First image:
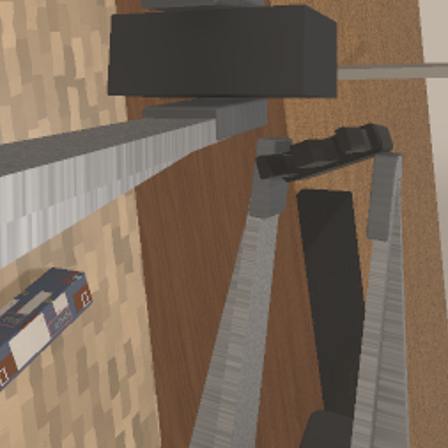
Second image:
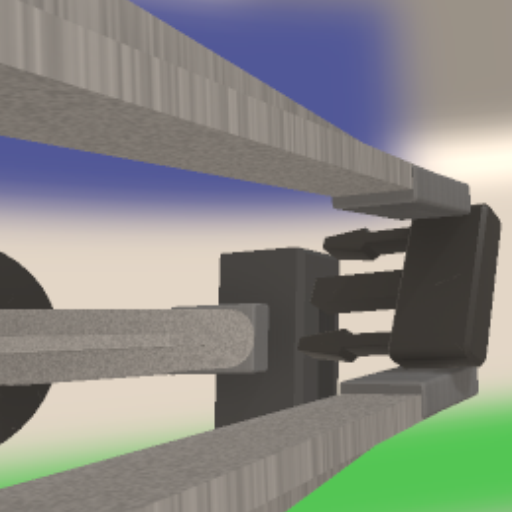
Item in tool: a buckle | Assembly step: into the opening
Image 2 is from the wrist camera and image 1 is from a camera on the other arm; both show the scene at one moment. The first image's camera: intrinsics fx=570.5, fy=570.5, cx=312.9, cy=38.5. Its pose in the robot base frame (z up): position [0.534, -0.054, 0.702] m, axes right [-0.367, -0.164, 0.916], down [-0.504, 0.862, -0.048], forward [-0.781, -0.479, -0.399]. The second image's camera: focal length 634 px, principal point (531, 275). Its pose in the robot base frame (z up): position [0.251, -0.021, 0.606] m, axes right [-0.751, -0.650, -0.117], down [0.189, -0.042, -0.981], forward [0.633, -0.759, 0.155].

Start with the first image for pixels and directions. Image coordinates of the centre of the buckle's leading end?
(302, 153)

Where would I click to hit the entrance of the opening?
(246, 54)

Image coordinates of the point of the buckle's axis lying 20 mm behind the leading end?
(323, 153)

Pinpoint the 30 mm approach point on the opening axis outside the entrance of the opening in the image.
(285, 64)

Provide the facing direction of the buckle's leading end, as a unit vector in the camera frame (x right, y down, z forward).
[-0.33, -0.18, -0.93]

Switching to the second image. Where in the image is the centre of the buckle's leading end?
(320, 296)

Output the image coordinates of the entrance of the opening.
(326, 342)

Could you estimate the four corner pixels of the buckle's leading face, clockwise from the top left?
(325, 236), (341, 249), (316, 359), (296, 349)

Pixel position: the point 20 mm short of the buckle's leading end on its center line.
(391, 290)

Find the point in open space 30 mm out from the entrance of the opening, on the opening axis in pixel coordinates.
(419, 339)

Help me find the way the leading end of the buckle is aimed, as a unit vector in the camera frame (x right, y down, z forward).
[-0.94, 0.08, 0.34]

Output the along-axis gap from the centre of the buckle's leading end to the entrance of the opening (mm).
17.6

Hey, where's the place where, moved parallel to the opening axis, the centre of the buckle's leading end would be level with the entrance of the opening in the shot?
(260, 300)

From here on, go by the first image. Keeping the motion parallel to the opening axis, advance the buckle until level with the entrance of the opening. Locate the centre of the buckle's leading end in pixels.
(279, 157)

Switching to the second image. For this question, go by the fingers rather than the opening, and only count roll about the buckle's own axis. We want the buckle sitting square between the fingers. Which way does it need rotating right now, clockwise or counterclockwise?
It needs rotating counterclockwise, by 25°.

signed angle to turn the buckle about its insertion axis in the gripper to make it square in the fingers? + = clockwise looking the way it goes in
-25°

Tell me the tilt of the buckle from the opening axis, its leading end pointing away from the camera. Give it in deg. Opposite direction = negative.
3

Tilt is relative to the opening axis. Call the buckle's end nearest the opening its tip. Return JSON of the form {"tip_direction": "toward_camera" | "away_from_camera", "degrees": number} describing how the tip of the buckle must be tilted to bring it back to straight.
{"tip_direction": "toward_camera", "degrees": 3}

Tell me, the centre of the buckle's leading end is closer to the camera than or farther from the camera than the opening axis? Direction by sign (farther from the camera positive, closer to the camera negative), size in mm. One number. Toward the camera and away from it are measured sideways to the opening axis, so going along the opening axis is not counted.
-26.8

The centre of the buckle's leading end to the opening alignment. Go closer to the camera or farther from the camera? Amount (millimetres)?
26.8 mm farther

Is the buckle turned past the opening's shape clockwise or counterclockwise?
clockwise

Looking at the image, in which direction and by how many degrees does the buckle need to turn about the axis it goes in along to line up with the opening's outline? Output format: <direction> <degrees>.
counterclockwise 19
